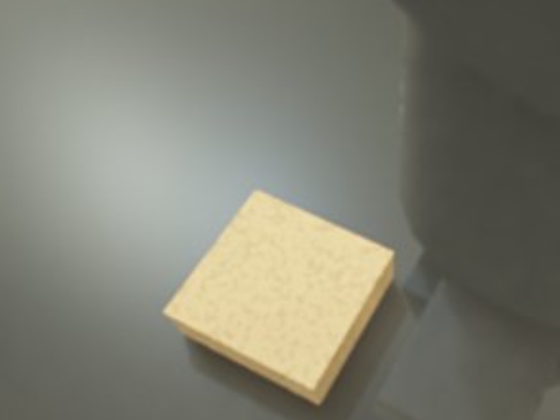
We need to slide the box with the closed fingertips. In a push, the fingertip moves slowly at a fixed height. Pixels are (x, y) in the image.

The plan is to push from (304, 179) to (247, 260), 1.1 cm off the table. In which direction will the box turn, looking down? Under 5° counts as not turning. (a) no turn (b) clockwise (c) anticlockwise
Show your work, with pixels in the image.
In the image, it goes mostly down.
The center of mass is at (286, 293).
The push's line passes left of the center of mass.
Pushing down, left of the center of mass, turns it counterclockwise.
Answer: c
